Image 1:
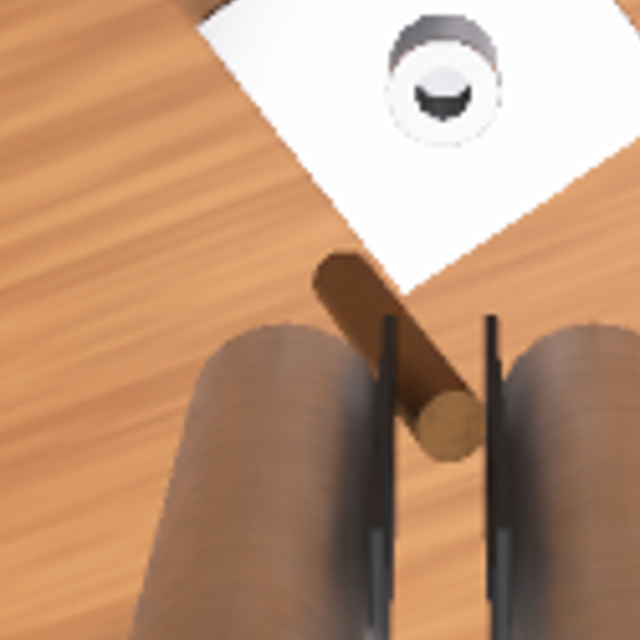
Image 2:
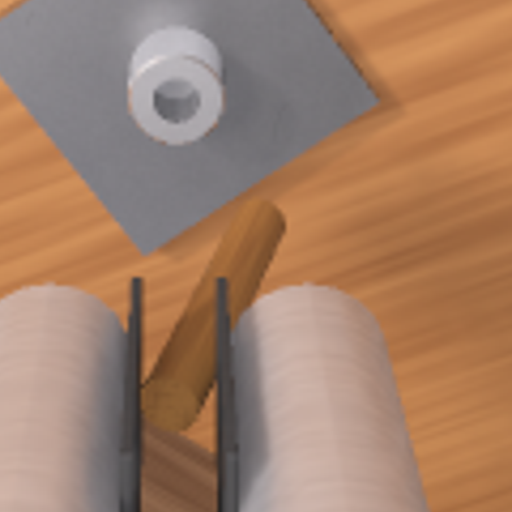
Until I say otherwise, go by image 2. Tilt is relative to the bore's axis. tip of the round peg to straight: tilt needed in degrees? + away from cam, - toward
+3°
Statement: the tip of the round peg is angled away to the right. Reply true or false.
true
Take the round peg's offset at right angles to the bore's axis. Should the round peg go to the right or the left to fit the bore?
It should go to the left.
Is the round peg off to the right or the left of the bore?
It's off to the right.
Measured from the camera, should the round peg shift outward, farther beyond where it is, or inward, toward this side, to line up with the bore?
Outward
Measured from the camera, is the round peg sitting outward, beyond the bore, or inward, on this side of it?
Inward
